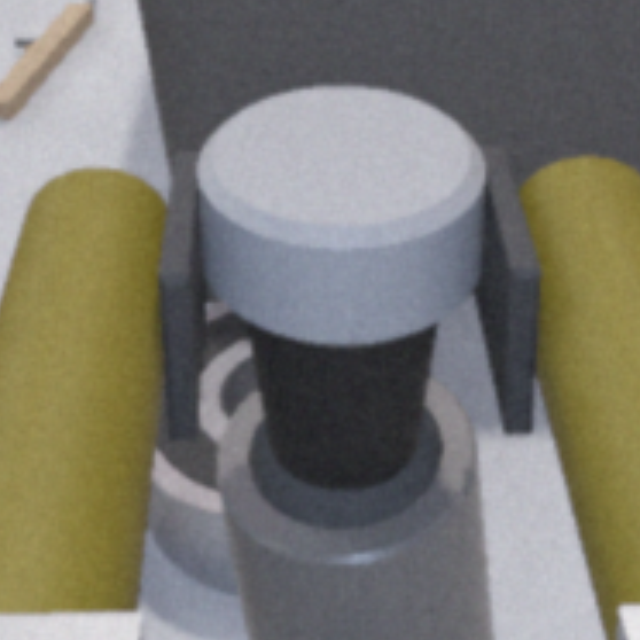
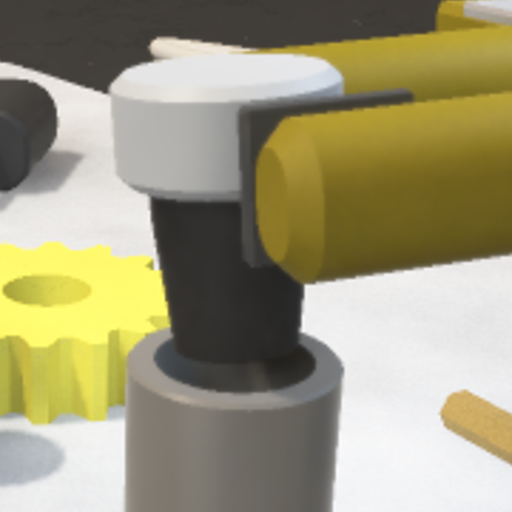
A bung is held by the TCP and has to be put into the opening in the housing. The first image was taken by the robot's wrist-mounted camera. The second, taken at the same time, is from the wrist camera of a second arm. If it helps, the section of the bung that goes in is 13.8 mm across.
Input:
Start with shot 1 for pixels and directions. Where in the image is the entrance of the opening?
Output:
[345, 447]
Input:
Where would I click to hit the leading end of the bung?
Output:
[342, 432]
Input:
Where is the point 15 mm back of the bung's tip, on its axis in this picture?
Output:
[341, 261]
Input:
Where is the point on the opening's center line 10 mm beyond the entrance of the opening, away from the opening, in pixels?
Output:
[330, 342]
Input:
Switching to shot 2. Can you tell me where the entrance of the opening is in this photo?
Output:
[235, 359]
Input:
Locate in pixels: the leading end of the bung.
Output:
[236, 343]
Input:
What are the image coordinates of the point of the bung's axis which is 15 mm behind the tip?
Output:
[229, 175]
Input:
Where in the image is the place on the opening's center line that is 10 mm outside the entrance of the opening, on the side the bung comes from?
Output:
[240, 252]
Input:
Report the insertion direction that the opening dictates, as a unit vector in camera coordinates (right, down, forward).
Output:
[-0.03, 0.89, 0.45]
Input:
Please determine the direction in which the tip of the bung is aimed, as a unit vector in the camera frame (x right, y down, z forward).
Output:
[0.05, 0.93, 0.37]
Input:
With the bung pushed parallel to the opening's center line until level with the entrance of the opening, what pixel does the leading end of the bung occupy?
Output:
[235, 359]
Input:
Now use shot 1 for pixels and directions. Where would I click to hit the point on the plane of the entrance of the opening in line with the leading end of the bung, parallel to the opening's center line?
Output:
[345, 448]
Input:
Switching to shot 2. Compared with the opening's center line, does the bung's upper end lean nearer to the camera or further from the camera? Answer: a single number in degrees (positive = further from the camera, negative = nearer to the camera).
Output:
4
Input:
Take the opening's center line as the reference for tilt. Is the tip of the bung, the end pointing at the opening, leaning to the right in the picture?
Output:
Yes
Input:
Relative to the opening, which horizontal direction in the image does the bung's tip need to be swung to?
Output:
Left
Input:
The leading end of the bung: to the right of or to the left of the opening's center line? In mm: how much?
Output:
0 mm
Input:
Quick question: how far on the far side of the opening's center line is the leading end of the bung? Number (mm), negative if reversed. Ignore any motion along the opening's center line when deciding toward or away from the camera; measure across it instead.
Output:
0
